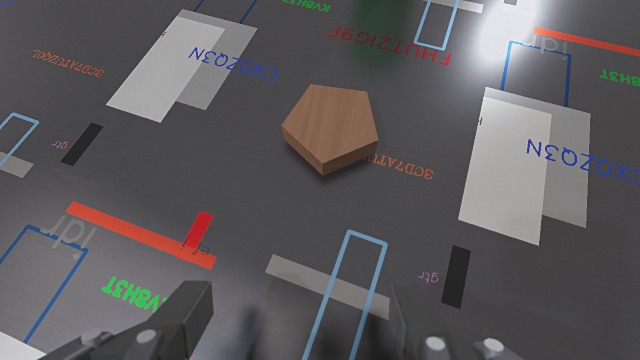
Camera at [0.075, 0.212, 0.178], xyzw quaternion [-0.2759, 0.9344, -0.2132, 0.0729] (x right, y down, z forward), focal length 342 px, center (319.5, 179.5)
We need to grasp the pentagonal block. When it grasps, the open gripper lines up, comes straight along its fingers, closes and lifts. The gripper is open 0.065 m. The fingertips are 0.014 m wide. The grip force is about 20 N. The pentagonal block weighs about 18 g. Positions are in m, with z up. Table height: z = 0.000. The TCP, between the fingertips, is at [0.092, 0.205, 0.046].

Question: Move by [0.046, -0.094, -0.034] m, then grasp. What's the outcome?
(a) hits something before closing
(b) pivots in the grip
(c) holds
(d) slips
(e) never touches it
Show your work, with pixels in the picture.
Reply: Open fingertips: [276, 120] and [386, 121]
Their height above the table: 0.012 m
Way in: clear.
The fingers overlap it by 0.009 m from their tips.
Width at the pads: 0.054 m
Once gripped, the pads press on it about 5° from head-on.
Weight: about 18 g
Center of mass: [331, 126]
The pads can hold that.
Answer: c

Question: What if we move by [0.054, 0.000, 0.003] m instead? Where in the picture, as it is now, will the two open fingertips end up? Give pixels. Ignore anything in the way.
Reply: [109, 220] and [270, 222]

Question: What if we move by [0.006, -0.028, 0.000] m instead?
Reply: [247, 226] and [409, 229]
